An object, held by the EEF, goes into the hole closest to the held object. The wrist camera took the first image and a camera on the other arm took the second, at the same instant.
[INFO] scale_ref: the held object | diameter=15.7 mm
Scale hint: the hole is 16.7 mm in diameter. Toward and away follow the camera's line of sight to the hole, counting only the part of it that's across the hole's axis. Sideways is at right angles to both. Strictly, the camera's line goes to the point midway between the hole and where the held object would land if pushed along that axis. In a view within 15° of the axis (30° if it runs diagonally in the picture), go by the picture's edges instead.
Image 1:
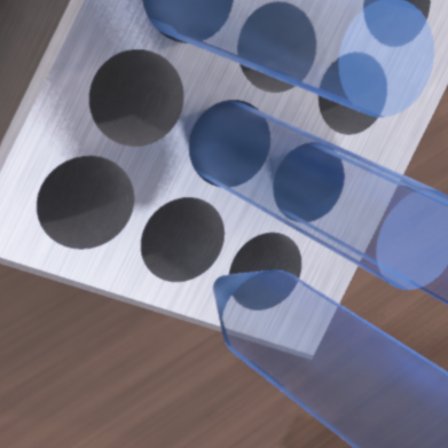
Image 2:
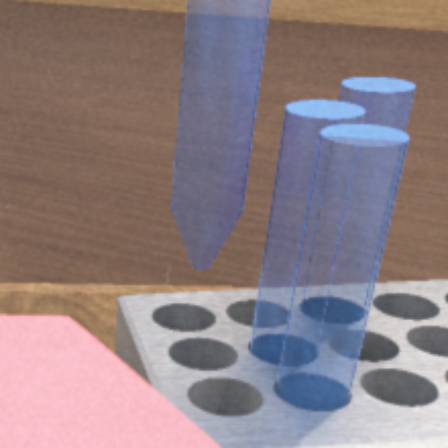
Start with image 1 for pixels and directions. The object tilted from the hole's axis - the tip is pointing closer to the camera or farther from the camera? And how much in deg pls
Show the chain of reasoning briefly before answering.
If it were straight, the object would be seen about 36° from end-on
It's seen about 36° from end-on
Its rear end leans 36 - 36 = 0°
=> 0 deg

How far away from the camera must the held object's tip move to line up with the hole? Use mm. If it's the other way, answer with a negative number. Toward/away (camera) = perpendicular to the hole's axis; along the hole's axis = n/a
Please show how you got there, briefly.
Image 1: tip at (223, 285), hole at (183, 240)
Image 2: tip at (200, 267), hole at (202, 353)
Let g be the gap along the axis, d the offset away from image 1's camera, and s the offset downward in image 1
s ≈ 2.6 mm
In image 1 it looks 9.6 mm out along the axis: 0.54 g + 0.84 d - 0.01 s = 9.6
In image 2 it looks 19.8 mm out along the axis: 0.88 g - 0.47 d - 0.04 s = 19.8
Solving: g = 21.4 mm, d = -2.3 mm
=> 2.3
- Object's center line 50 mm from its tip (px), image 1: (401, 411)
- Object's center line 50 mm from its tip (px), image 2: (225, 33)
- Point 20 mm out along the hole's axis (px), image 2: (211, 277)
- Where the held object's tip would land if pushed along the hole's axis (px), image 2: (191, 348)
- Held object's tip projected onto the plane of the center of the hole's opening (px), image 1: (166, 245)
